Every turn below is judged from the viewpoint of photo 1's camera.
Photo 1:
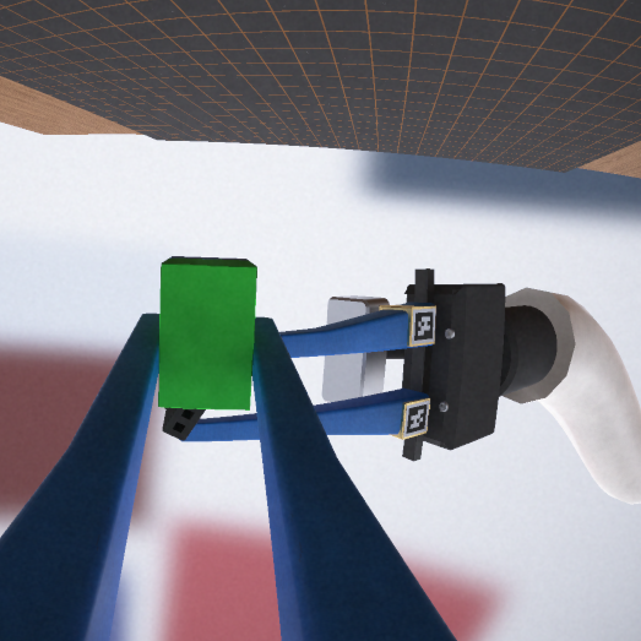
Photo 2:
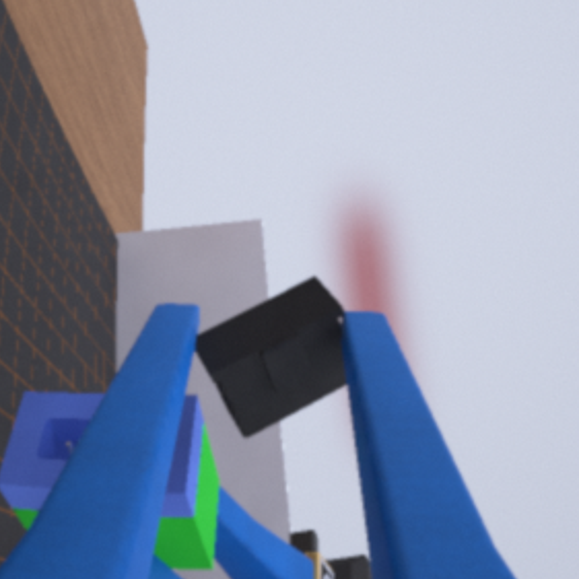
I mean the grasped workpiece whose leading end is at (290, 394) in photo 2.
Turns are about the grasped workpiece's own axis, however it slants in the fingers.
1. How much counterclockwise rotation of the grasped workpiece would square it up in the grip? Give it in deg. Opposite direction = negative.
27
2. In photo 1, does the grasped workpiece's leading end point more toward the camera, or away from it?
toward
